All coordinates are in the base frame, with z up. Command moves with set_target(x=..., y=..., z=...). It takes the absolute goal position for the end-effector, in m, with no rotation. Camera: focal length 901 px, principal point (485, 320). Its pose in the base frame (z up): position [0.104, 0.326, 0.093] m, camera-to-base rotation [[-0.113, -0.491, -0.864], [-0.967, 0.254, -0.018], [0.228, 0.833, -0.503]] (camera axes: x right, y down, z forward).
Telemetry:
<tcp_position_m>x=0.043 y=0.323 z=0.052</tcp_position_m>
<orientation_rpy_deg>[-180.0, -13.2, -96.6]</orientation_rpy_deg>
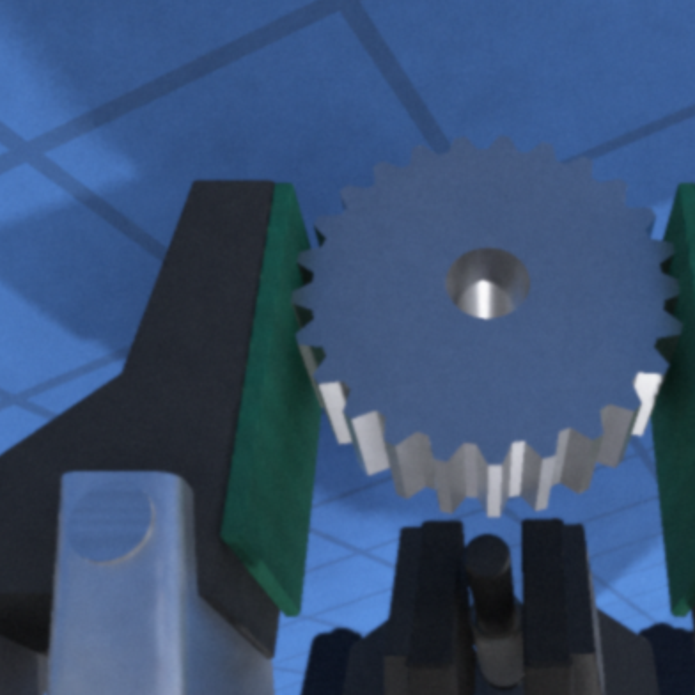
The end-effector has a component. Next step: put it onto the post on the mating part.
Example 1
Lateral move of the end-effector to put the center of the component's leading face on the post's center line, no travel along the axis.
set_target(x=0.043, y=0.326, z=0.054)

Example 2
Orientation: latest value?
[-180.0, -13.2, -96.6]
